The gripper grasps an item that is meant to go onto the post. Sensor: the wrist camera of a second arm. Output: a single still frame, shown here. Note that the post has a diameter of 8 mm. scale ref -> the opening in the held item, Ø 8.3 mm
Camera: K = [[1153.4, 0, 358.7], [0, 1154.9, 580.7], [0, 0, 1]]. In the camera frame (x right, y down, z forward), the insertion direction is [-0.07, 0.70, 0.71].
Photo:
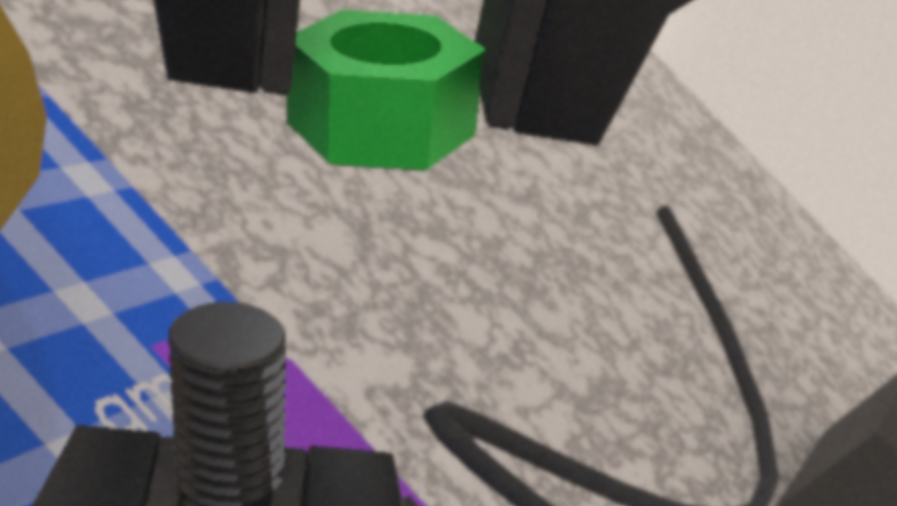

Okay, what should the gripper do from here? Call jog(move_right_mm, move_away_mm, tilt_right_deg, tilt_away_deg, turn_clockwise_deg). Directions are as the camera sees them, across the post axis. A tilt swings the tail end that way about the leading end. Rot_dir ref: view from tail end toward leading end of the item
jog(-10.3, -23.7, 1, 0, 0)
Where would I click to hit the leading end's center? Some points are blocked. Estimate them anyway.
(380, 133)
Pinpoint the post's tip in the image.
(227, 331)
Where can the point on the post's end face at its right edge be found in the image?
(286, 334)
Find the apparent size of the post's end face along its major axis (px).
118
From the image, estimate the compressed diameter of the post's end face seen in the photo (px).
66
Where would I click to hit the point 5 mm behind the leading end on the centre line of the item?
(384, 67)
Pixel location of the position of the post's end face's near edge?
(223, 365)
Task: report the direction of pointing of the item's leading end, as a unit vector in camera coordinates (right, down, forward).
[-0.04, 0.71, 0.71]
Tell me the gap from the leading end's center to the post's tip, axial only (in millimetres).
3.2
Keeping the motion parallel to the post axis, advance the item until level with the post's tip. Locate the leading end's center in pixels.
(377, 173)
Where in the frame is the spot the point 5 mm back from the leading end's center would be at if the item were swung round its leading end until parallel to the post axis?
(386, 68)
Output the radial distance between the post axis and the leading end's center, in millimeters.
25.8
